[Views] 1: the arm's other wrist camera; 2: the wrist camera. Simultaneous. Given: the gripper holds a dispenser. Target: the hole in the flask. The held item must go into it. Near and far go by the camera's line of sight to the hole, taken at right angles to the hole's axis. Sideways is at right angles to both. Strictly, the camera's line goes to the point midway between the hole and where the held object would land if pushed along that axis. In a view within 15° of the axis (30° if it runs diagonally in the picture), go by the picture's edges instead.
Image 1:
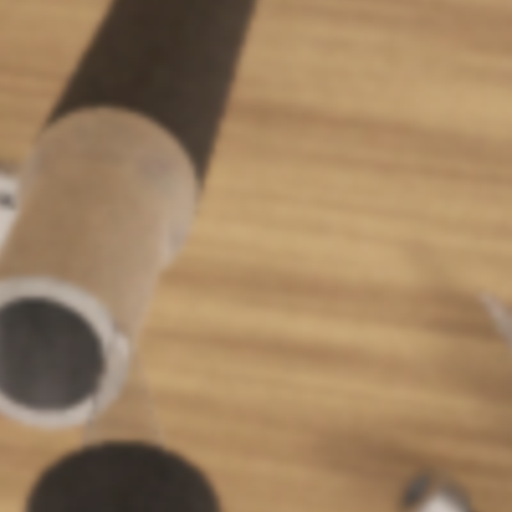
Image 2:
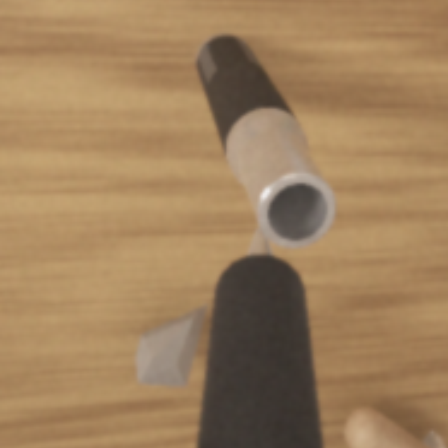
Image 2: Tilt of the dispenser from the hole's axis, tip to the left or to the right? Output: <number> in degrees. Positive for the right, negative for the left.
+8.2

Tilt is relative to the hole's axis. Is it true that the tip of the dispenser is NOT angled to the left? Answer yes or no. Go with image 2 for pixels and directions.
yes

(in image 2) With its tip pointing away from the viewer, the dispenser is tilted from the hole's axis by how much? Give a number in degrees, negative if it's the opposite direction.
+7.0
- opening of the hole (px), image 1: [41, 355]
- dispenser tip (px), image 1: [122, 332]
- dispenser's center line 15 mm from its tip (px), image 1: [122, 439]
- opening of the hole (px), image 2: [297, 212]
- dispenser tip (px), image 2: [260, 232]
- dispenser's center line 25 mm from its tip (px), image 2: [260, 298]
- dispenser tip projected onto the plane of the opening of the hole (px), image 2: [259, 231]
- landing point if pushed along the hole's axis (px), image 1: [123, 330]

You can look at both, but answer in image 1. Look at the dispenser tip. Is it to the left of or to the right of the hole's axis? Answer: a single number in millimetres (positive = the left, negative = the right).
-6

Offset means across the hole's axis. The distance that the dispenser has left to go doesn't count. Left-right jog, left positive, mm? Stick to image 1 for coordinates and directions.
6 mm
